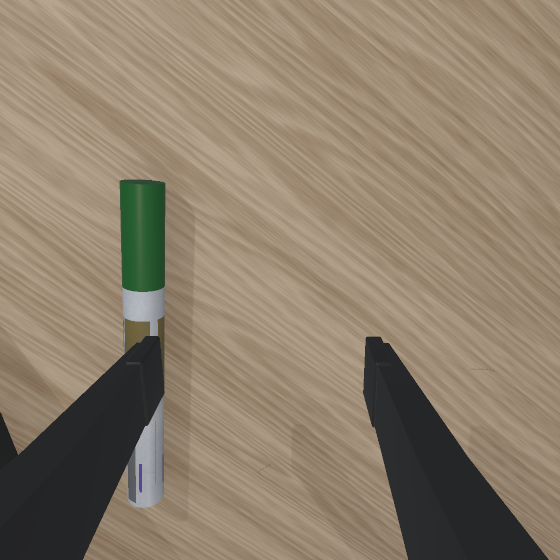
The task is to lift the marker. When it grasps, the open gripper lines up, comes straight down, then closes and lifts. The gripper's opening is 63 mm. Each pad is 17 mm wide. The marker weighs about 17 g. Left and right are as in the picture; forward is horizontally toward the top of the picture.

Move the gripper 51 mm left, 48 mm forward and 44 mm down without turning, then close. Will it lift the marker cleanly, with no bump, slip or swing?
Yes.

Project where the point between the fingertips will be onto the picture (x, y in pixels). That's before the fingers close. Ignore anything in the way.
(133, 194)

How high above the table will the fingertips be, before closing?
6 mm
